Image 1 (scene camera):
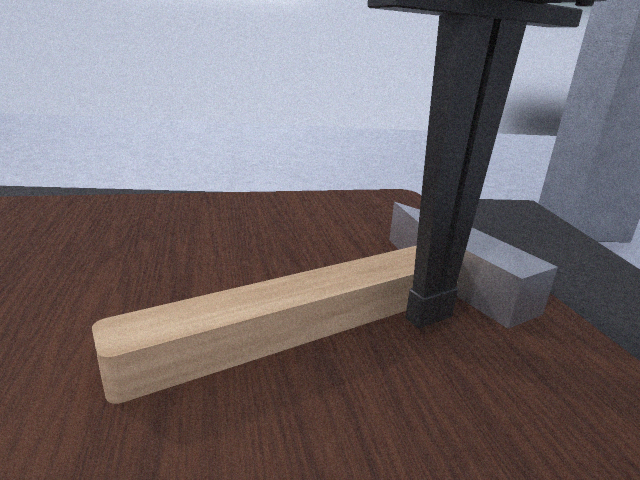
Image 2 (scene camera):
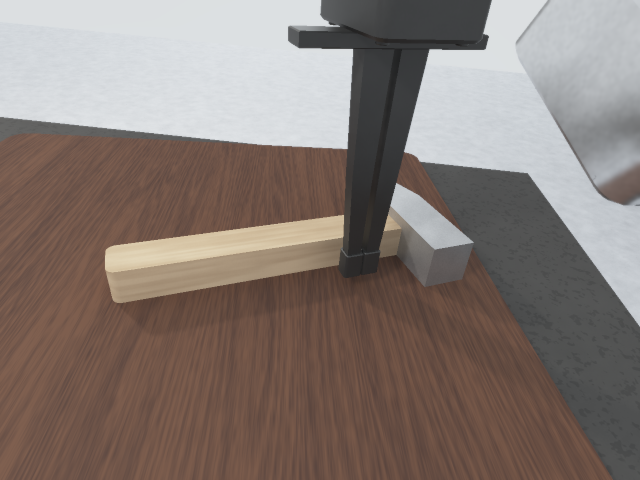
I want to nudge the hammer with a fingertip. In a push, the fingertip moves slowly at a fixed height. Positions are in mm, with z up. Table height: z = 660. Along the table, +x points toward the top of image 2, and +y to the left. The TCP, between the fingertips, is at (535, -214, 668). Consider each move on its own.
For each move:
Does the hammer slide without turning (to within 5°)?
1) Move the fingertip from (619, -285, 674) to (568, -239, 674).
Yes.
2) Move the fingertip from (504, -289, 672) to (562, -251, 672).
Yes.
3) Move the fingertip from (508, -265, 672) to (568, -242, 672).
Yes.
